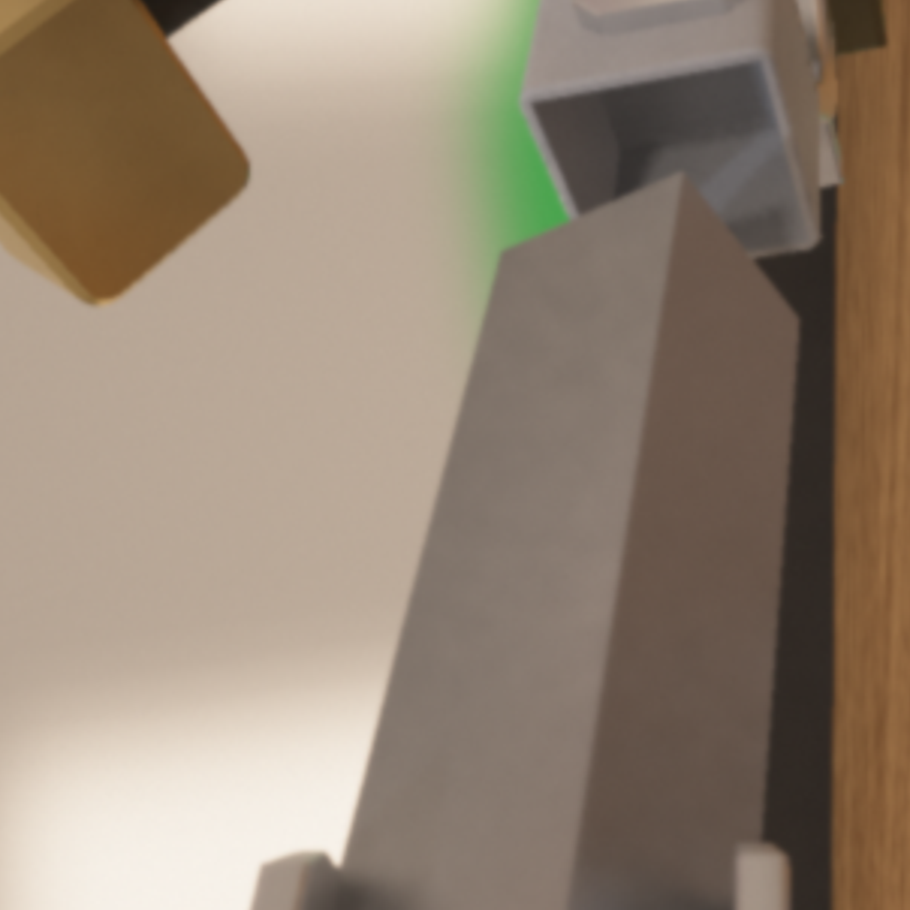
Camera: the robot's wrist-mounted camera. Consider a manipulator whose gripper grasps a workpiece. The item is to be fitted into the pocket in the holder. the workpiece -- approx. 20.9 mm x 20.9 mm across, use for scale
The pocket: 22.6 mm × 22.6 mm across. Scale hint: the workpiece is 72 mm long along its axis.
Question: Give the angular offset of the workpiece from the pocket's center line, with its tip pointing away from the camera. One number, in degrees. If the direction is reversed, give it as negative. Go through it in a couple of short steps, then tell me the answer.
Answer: Tip at [653, 281]
50 mm back along its center line: [577, 742]
If it were straight, that would be at [609, 740]
The difference has a component of 5.6 px farther from the camera
At about 6.24 px/mm, that's 5.6 / 6.24 = 0.9 mm
Its tail end leans asin(0.9 / 50) = 1° that way, so its tip points closer to the camera
=> -1

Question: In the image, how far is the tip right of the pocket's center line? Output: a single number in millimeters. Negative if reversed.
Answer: -1.3

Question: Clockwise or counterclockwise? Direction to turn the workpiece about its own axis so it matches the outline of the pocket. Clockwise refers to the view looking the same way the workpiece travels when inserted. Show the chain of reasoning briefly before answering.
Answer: Across its tip, its midline runs from [573, 314] to [739, 246]
Matched to the pocket, that would run from [558, 293] to [751, 269]
So it's rolled about 18° counterclockwise
=> clockwise

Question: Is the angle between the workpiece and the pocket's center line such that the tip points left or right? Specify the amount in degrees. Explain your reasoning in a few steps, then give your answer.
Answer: Tip at [653, 281]
50 mm back along its center line: [577, 742]
If it were straight, that would be at [609, 740]
The difference has a component of 31.8 px left
At about 13.3 px/mm, that's 31.8 / 13.3 = 2.4 mm
Its tail end leans asin(2.4 / 50) = 3° that way, so its tip points right
=> 3 degrees right

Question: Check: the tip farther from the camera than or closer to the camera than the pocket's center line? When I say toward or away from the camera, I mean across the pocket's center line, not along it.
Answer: farther

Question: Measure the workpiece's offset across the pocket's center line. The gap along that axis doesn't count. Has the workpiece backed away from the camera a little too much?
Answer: Yes

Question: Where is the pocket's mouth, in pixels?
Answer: [676, 175]

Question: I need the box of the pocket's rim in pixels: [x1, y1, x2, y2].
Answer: [529, 60, 810, 274]

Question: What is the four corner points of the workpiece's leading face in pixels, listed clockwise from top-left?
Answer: [510, 248], [681, 173], [791, 313], [629, 373]

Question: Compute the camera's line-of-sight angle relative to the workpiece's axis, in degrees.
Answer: 45

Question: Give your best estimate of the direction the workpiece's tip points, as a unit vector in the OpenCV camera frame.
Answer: [0.06, -0.80, 0.60]

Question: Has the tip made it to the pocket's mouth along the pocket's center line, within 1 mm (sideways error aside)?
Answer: no

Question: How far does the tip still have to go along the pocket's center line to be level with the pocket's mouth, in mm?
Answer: 10.8 mm

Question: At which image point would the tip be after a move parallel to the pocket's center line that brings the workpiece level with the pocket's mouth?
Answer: [660, 208]
